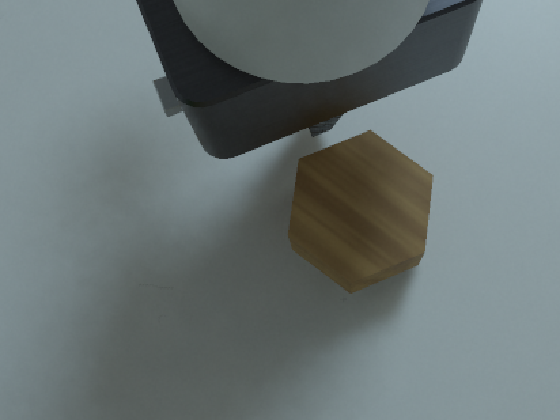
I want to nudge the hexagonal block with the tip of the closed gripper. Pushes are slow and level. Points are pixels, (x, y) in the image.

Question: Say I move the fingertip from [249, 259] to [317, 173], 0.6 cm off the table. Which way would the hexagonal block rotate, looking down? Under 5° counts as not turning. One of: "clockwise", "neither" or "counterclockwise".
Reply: clockwise
